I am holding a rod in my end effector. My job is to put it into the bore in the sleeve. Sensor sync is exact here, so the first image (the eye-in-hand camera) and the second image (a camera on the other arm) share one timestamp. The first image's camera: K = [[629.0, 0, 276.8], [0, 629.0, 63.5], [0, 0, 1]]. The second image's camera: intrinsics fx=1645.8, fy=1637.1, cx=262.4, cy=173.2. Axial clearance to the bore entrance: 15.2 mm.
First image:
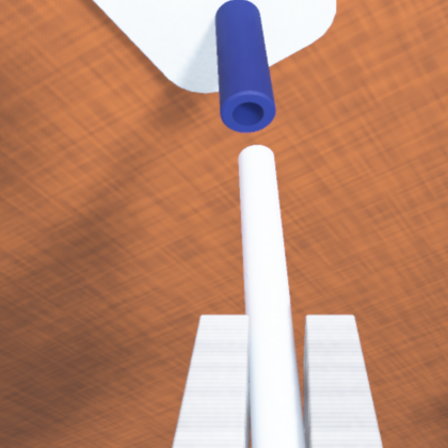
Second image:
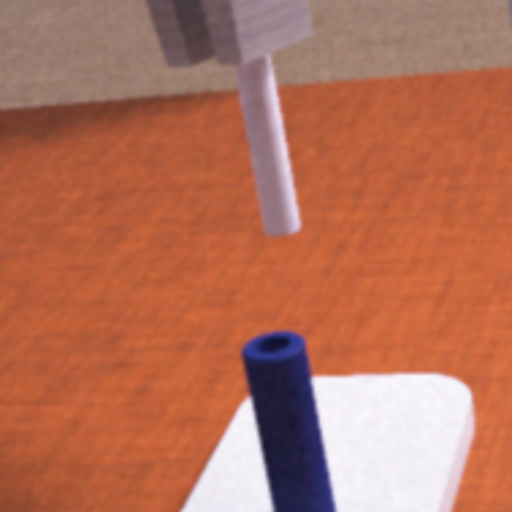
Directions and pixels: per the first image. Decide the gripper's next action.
Shift the rod 5.5 mm away from the viewer. Then slide it straight in.
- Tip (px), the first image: (256, 157)
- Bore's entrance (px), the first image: (248, 114)
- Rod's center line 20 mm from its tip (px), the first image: (266, 282)
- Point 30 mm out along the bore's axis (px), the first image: (265, 274)
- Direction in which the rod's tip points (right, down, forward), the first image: [-0.08, -0.58, 0.81]
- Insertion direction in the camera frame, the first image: [-0.11, -0.60, 0.79]
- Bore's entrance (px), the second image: (272, 344)
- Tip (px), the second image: (282, 231)
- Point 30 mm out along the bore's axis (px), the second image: (234, 145)
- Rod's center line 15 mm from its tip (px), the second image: (264, 129)
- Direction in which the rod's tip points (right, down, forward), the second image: [0.17, 0.94, 0.29]
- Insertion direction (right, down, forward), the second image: [0.17, 0.93, 0.33]
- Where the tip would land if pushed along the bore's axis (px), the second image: (301, 328)
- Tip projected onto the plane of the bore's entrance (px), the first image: (248, 87)
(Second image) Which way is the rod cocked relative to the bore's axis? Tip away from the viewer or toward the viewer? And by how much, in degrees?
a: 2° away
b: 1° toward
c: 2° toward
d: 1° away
c
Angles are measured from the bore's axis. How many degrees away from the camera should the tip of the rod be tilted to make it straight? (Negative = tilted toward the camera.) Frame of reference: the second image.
2°
